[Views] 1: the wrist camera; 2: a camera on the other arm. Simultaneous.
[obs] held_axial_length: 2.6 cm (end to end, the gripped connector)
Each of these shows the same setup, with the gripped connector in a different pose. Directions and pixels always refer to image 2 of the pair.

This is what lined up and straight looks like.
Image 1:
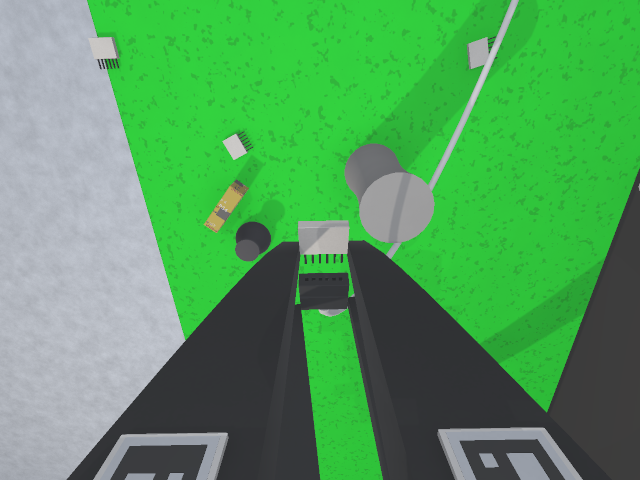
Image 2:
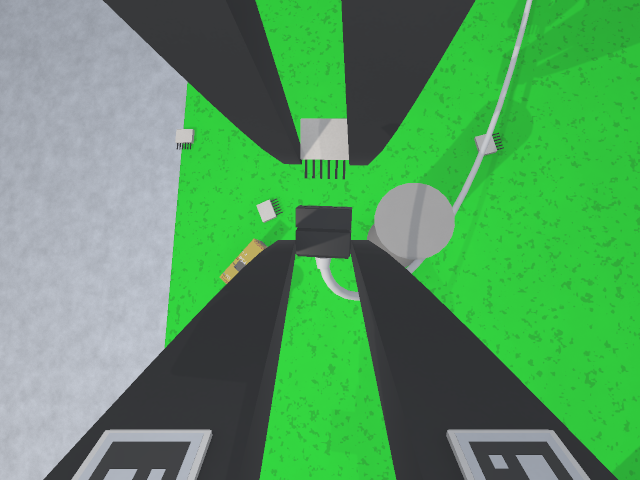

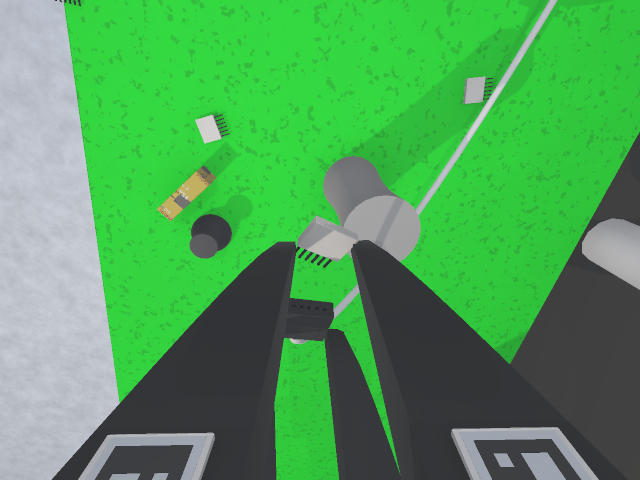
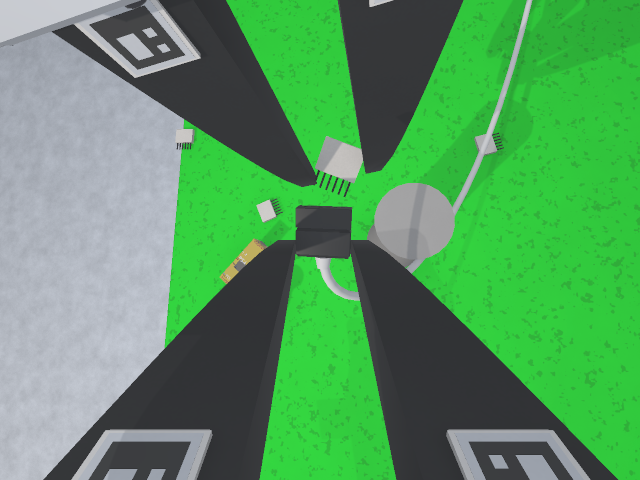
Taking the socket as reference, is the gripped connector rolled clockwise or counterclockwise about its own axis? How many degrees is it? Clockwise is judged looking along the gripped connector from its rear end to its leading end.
0 deg

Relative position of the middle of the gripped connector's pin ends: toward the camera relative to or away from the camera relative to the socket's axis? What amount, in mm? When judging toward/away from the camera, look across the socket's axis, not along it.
22.4 mm away

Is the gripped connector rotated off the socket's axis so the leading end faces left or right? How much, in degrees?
19 deg left

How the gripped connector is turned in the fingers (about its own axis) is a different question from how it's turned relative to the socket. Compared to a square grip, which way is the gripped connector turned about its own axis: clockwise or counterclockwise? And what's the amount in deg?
0 deg

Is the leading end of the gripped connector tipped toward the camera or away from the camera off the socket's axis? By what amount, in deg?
2 deg away

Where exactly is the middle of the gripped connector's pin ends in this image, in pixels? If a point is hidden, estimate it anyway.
(329, 191)

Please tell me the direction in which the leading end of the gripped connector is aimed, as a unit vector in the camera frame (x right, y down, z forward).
[-0.34, 0.90, 0.28]

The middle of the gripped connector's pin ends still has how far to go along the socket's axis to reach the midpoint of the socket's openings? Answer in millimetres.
5.4 mm
